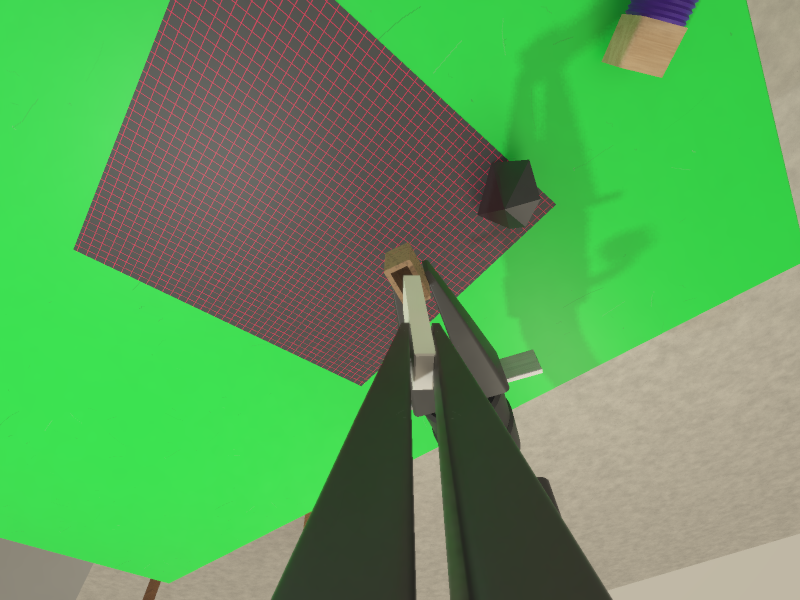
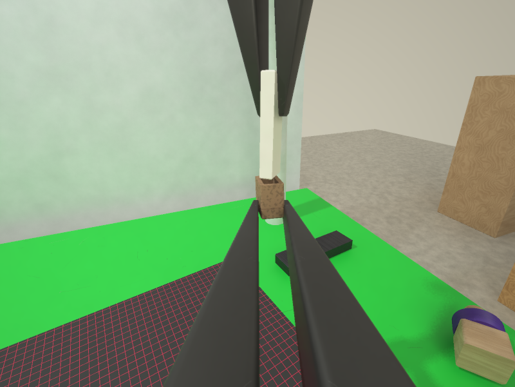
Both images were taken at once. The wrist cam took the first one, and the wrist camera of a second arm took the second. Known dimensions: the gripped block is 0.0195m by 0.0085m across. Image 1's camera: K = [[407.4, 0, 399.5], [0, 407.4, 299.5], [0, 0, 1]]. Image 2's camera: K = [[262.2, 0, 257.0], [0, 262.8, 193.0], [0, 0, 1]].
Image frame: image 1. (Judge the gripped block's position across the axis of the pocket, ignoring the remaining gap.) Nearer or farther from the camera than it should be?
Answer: farther
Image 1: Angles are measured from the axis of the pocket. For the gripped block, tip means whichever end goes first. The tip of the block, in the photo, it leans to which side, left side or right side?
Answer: left
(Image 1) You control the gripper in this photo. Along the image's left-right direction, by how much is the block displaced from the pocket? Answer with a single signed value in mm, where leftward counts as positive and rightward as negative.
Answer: -1.5 mm
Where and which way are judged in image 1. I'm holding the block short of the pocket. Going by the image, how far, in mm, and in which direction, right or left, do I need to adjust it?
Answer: 1.5 mm, left
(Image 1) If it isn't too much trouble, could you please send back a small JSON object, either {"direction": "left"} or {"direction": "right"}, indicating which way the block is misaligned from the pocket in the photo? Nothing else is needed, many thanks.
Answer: {"direction": "right"}
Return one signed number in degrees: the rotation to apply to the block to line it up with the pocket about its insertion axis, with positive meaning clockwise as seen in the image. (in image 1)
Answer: -28
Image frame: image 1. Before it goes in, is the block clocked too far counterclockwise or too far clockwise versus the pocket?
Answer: clockwise
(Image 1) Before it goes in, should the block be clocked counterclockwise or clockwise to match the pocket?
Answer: counterclockwise
